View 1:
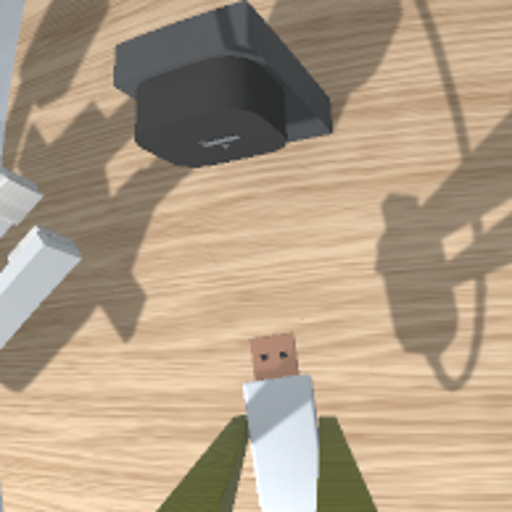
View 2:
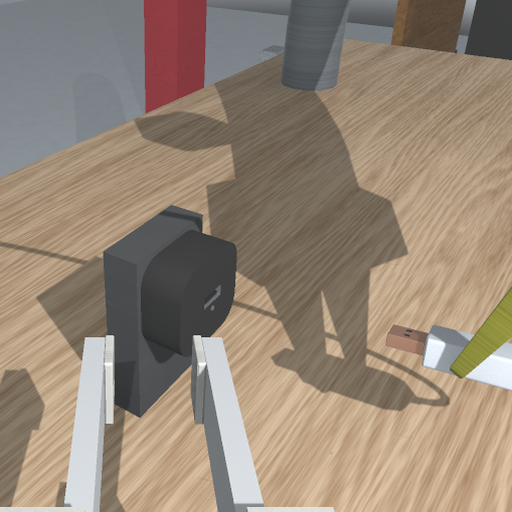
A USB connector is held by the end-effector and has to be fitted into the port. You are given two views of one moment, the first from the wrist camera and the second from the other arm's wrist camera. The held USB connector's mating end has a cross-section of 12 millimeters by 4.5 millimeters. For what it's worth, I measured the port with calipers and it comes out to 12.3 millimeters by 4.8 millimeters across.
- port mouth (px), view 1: (218, 140)
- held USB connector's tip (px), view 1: (272, 336)
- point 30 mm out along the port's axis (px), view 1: (221, 234)
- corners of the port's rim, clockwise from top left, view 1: (196, 142), (232, 133), (239, 138), (204, 146)
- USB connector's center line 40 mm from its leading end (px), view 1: (291, 481)
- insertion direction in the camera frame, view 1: [-0.07, -1.00, 0.03]
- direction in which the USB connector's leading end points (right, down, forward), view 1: [-0.14, -0.98, 0.11]
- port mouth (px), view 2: (212, 296)
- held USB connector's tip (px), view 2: (389, 334)
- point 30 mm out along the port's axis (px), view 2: (285, 325)
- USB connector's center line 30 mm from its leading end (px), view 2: (487, 360)
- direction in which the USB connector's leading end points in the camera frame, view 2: [-0.85, -0.18, 0.50]
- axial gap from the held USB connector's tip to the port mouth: 61.5 mm
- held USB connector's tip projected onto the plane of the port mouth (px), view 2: (231, 277)
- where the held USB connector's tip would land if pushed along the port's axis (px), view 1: (260, 128)

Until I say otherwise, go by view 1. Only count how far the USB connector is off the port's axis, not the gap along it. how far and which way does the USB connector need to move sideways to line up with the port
12.8 mm left

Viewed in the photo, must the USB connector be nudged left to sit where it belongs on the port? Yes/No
Yes

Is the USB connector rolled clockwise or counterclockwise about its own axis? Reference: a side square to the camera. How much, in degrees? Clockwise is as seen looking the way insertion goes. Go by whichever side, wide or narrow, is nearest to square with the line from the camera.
Unclear from this view: probably between 0.0° and 28.0° counterclockwise. A closer look or another angle would help.

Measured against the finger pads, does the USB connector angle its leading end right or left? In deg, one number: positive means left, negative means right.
8.1

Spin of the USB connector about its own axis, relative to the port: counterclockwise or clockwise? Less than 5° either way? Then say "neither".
clockwise

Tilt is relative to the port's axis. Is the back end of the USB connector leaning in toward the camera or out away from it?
toward

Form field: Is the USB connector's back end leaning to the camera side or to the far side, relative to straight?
The back end leans 5.3° to the camera side.

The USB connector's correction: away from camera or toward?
Away from the camera.

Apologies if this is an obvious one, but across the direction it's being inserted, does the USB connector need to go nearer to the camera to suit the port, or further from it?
further

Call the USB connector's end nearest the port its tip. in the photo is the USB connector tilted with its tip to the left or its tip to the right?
left

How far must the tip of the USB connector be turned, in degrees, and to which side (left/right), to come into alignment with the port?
3.4 degrees, right

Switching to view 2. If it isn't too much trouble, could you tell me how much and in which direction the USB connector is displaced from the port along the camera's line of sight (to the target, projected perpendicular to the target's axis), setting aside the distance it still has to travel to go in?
11.0 mm away from the camera
